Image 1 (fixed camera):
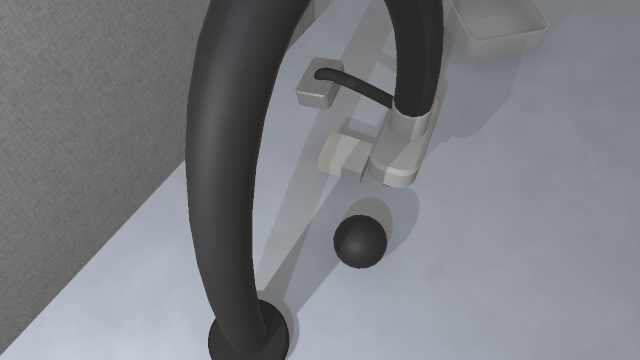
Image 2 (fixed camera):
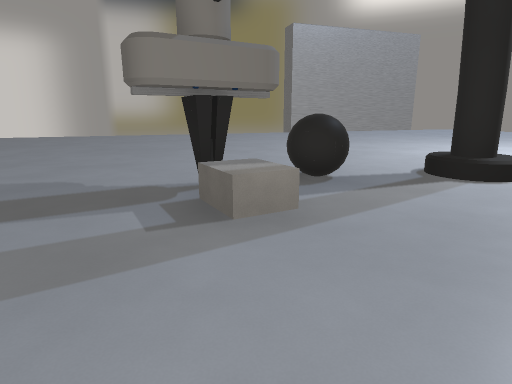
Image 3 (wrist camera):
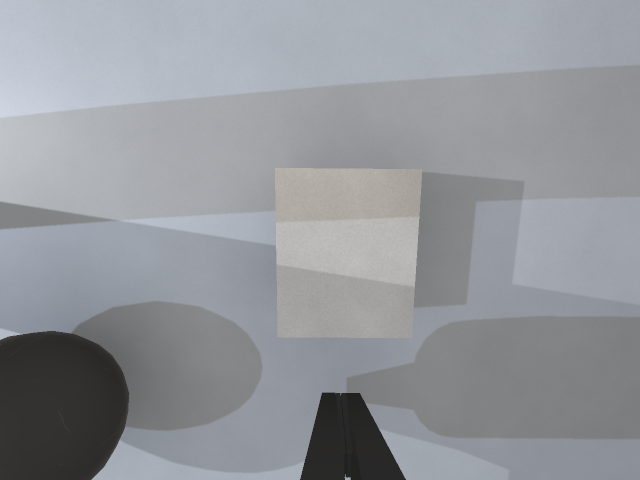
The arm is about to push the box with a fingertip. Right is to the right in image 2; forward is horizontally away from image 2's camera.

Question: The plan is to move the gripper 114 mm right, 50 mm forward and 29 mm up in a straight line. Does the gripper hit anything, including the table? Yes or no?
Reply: Yes
